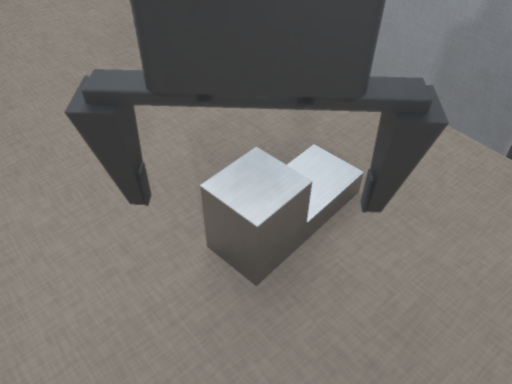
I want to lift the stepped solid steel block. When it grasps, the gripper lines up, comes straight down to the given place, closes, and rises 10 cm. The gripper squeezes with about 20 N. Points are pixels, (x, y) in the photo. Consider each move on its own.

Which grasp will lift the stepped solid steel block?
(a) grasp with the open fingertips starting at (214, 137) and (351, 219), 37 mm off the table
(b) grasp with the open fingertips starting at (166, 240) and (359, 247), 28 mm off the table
(a)
